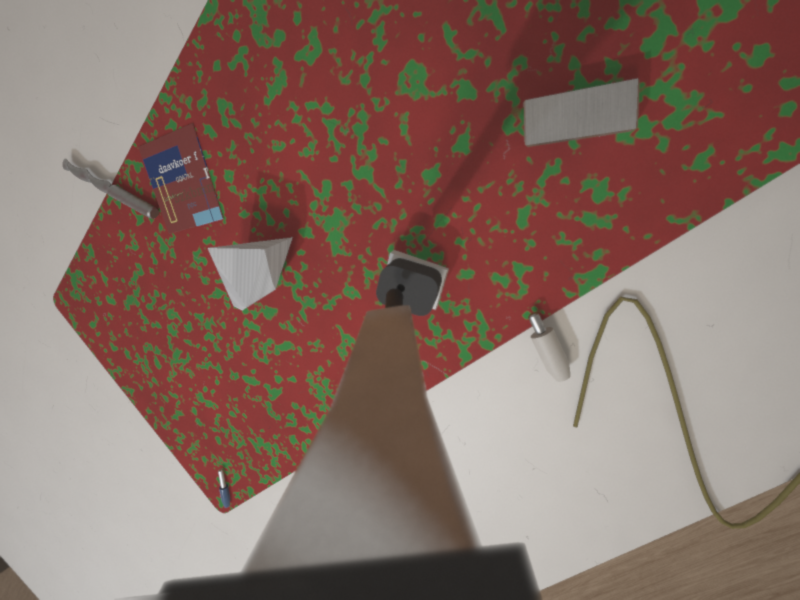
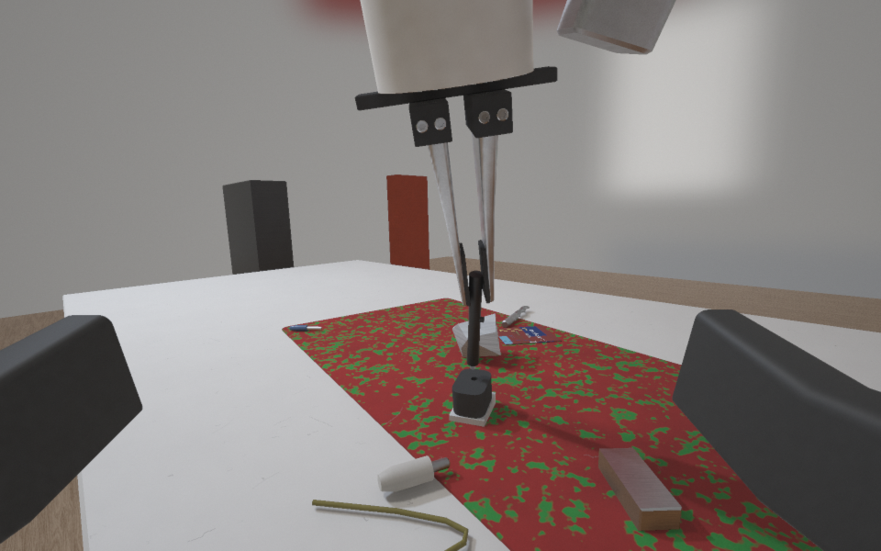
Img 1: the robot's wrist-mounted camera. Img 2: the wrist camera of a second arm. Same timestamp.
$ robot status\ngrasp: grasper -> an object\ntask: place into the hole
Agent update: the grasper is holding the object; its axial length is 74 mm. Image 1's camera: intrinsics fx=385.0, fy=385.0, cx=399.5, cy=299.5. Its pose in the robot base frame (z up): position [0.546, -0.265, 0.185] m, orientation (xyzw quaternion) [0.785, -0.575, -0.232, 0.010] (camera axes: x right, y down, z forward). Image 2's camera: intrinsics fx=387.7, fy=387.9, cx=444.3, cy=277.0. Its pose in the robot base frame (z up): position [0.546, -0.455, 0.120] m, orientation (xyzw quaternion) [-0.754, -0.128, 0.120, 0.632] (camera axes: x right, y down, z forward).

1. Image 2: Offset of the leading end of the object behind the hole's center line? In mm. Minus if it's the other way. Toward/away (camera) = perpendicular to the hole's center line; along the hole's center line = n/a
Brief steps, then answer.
Image 2: leading end at (472, 367), hole at (474, 378)
Image 1: leading end at (394, 294), hole at (400, 288)
Let g be the gap along the axis, d the offset away from image 2's camera, and s the offset to the right in image 2
s ≈ -0.7 mm
In image 2 it looks 7.4 mm out along the axis: 0.85 g + 0.53 d = 7.4
In image 1 it looks -0.6 mm across the axis (right is positive): -0.78 d - 0.62 s = -0.6
Solving: g = 7.9 mm, d = 1.3 mm
Answer: 1.3
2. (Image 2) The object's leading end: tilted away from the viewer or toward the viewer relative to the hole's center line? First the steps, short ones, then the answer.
If it were straight, the object would be seen about 59° from end-on
It's seen about 46° from end-on
Its tail end leans 59 - 46 = 13° toward the viewer, so its leading end points away from the viewer
Answer: Away
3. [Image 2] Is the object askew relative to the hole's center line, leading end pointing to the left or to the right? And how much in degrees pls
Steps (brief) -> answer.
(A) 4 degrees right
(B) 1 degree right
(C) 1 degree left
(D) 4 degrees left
Leading end at (472, 367)
50 mm back along its center line: (474, 307)
If it were straight, that would be at (469, 299)
The difference has a component of 5.3 px to the right
At about 1.58 px/mm, that's 5.3 / 1.58 = 3.4 mm
Its tail end leans asin(3.4 / 50) = 4° that way, so its leading end points to the left
Answer: D
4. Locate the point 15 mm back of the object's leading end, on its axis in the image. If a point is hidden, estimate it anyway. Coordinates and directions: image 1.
(394, 302)
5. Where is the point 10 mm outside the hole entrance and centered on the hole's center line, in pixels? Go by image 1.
(396, 294)
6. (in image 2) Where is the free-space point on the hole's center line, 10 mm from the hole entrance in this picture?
(473, 365)
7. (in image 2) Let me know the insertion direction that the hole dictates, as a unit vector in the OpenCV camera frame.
[0.07, 0.95, 0.30]
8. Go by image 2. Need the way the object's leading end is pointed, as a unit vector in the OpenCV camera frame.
[0.01, 0.86, 0.51]
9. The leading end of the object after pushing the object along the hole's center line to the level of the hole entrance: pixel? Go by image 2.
(473, 377)
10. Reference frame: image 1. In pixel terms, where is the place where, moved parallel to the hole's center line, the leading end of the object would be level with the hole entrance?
(398, 289)
